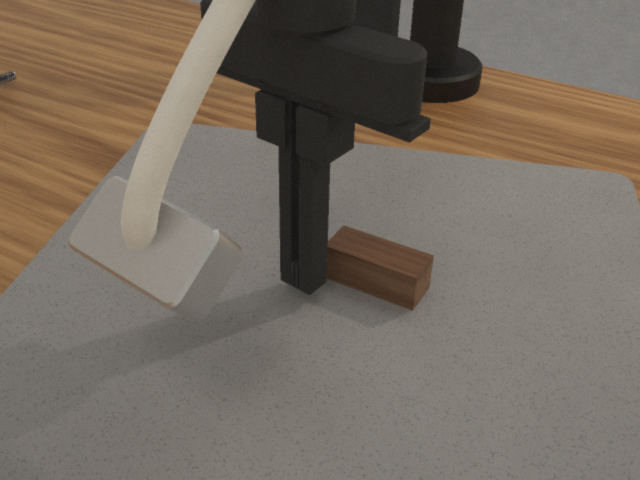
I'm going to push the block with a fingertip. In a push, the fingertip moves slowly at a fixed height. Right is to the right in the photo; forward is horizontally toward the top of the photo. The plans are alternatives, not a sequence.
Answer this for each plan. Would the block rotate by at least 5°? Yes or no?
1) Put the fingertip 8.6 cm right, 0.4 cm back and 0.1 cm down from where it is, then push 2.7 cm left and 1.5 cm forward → Yes
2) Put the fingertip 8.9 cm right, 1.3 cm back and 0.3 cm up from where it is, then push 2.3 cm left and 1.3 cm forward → No
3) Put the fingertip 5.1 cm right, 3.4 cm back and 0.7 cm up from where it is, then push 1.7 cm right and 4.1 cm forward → Yes
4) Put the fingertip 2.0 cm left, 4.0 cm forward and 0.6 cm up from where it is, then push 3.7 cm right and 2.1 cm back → No
